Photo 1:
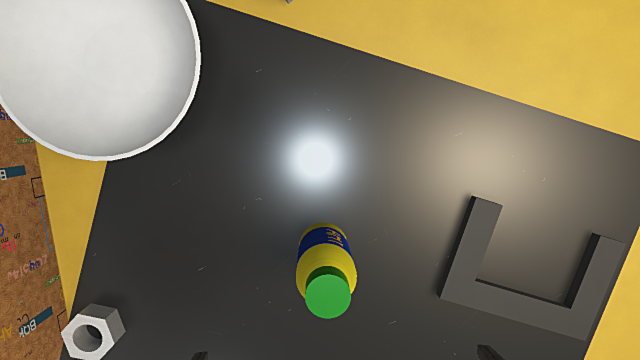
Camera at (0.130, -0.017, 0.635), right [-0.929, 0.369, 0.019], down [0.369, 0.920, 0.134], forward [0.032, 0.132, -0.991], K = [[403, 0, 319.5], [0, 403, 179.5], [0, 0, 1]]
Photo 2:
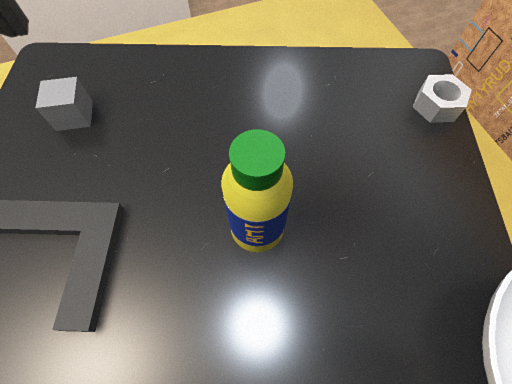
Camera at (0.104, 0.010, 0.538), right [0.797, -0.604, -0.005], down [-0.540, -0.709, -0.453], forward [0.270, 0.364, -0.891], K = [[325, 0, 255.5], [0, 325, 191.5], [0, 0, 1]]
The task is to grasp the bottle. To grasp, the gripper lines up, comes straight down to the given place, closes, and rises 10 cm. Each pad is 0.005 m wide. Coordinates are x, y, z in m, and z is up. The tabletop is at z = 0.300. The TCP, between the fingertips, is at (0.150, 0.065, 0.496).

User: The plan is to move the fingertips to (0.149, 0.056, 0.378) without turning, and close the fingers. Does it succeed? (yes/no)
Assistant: no

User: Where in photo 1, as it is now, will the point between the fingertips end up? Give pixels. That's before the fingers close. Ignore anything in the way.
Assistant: (326, 240)

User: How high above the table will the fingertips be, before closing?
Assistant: 0.078 m

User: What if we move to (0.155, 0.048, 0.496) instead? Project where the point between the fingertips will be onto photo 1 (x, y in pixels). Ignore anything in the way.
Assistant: (314, 316)

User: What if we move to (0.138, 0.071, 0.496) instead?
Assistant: (378, 355)

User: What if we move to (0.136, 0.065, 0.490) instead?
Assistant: (376, 331)

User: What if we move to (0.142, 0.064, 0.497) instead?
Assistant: (363, 343)
